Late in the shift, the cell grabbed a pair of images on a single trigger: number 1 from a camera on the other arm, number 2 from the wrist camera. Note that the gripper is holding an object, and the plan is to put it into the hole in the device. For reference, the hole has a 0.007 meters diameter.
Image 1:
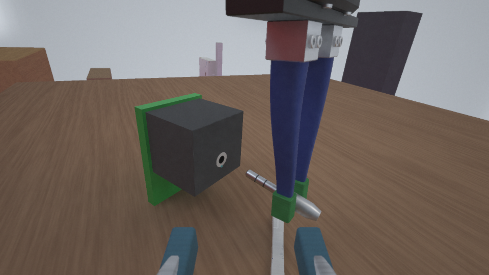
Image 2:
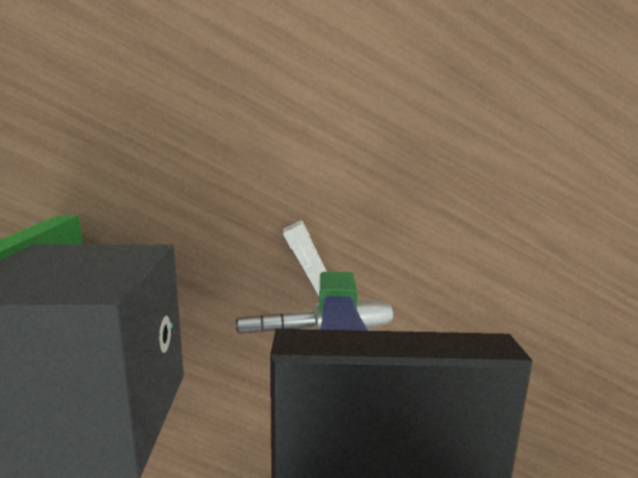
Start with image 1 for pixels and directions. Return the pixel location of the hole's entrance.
[221, 159]

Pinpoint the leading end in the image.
[247, 172]

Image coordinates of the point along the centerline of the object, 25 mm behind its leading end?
[274, 189]

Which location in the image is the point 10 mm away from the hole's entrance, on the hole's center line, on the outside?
[231, 163]

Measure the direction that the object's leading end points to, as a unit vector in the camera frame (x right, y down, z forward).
[-0.80, -0.43, 0.43]

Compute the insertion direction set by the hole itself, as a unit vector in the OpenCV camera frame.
[-0.81, -0.29, 0.51]

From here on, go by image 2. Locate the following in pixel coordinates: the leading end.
[235, 325]

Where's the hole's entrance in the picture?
[165, 334]

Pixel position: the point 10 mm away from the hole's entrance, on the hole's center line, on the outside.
[193, 333]

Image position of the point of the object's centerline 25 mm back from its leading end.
[302, 319]

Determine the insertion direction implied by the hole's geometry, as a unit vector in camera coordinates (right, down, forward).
[-1.00, 0.00, -0.06]

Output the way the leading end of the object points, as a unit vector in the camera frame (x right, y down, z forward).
[-0.98, 0.05, -0.21]

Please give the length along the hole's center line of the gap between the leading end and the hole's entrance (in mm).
25 mm

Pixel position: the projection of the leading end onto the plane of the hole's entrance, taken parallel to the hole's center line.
[167, 326]

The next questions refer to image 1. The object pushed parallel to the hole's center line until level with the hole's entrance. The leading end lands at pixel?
[222, 161]

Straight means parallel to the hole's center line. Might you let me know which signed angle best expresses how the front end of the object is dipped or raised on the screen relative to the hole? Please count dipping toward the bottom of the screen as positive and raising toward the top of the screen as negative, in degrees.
-7°

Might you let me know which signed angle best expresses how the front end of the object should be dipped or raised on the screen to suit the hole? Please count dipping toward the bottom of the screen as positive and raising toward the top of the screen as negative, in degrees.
+7°

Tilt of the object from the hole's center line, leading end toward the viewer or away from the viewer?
Toward

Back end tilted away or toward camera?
away

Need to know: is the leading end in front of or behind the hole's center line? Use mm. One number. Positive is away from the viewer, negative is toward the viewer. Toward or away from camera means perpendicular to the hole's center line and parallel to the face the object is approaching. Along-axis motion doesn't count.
+3

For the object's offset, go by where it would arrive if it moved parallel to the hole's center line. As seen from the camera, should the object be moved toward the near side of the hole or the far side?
near

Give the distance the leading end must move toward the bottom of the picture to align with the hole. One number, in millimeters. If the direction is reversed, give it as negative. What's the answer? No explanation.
-1
